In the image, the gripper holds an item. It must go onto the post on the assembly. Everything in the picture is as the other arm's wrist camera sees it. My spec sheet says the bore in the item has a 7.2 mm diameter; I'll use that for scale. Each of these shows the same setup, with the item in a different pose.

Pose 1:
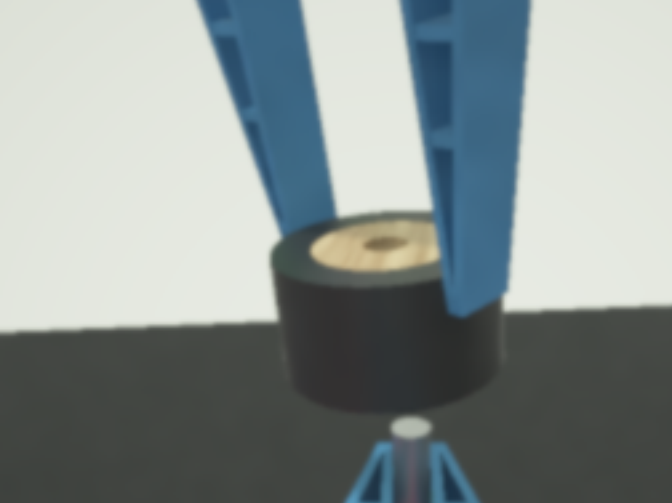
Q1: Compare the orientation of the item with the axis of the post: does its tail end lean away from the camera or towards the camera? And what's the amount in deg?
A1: away, 1°

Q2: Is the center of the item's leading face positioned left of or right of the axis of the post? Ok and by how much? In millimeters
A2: left, 3 mm

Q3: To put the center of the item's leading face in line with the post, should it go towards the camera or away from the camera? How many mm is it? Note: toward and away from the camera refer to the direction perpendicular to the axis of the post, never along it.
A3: away, 2 mm

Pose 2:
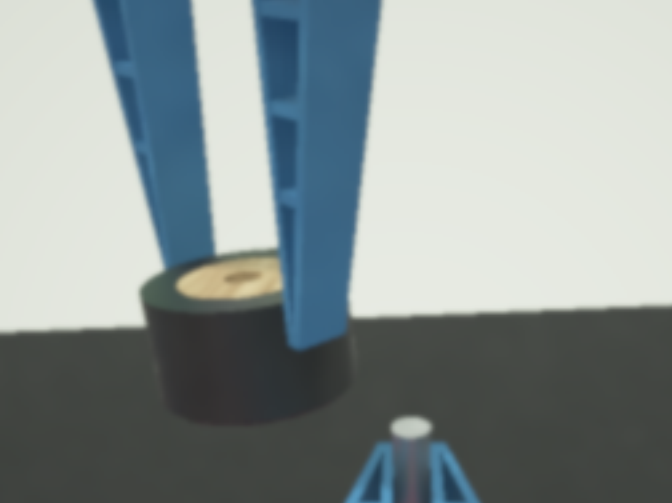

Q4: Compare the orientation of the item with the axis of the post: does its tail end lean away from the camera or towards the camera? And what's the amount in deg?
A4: away, 4°

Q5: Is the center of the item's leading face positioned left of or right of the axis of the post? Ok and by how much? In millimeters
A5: left, 27 mm

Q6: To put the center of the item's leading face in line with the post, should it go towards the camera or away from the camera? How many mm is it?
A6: towards, 15 mm

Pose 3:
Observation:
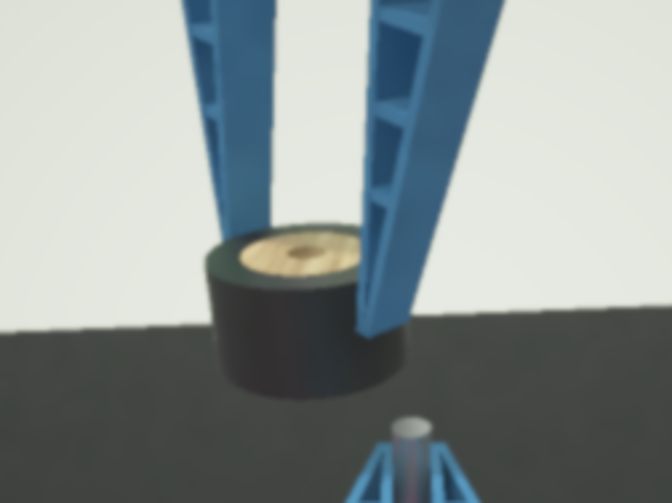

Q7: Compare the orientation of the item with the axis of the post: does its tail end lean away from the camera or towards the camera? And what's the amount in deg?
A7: away, 1°

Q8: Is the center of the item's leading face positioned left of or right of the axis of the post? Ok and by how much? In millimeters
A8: left, 17 mm

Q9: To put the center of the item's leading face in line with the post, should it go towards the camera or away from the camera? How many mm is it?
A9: towards, 19 mm

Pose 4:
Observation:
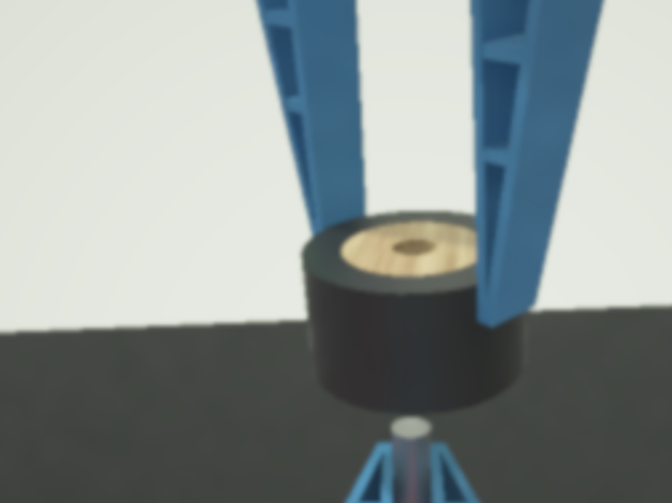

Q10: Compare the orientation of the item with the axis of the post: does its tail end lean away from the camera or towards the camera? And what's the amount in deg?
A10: towards, 1°

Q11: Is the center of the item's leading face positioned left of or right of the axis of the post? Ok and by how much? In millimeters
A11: right, 1 mm

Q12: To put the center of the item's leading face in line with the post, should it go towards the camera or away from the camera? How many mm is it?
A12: towards, 1 mm

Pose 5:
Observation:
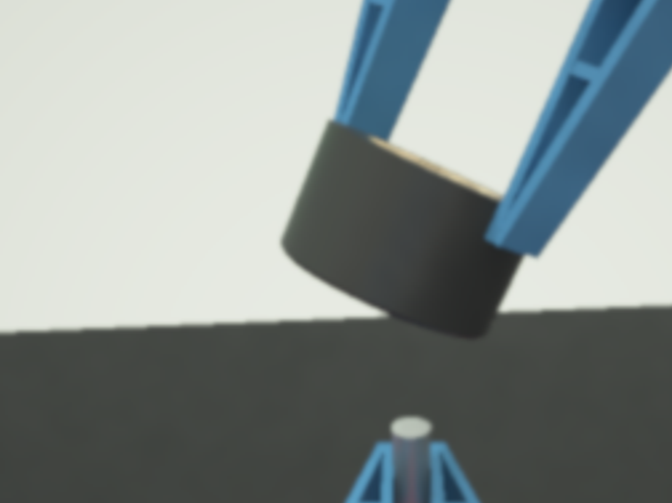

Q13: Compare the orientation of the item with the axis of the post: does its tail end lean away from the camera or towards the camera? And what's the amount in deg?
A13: away, 11°

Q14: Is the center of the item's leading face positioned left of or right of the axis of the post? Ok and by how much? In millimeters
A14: left, 4 mm

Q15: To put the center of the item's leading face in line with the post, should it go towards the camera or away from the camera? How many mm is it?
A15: away, 1 mm

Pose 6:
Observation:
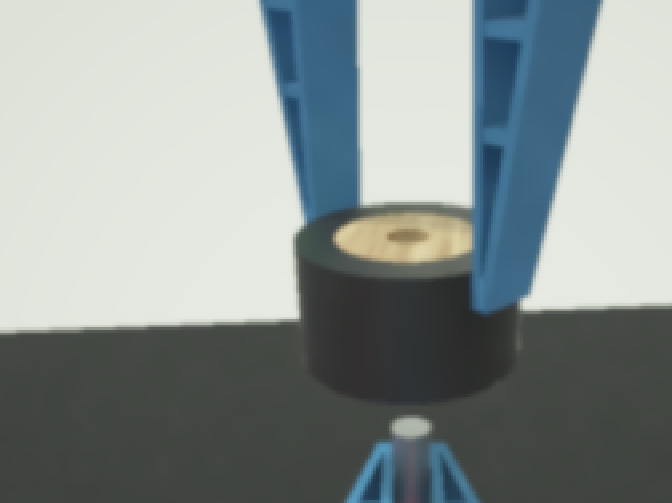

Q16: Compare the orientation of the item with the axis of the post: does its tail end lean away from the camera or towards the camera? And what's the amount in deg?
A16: 0°

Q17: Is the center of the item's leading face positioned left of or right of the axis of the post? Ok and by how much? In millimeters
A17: 0 mm

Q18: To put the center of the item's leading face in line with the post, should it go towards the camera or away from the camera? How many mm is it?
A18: 0 mm

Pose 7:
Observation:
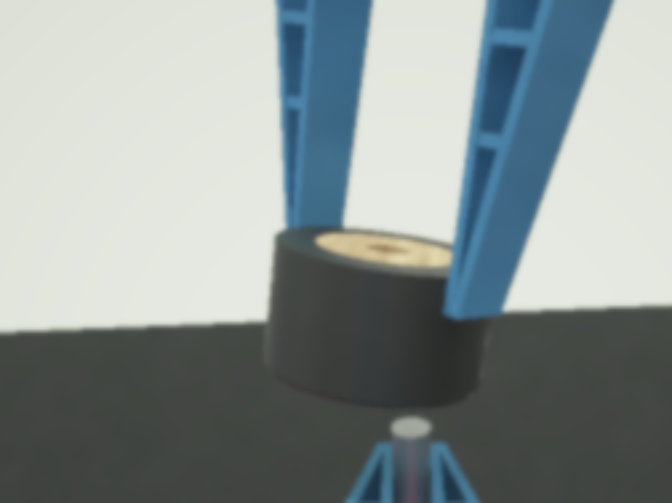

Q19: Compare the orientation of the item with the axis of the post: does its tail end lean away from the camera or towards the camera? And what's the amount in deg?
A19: away, 10°

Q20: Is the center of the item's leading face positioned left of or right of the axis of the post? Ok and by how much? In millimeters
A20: left, 6 mm

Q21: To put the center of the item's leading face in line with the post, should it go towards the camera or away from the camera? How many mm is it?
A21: away, 2 mm
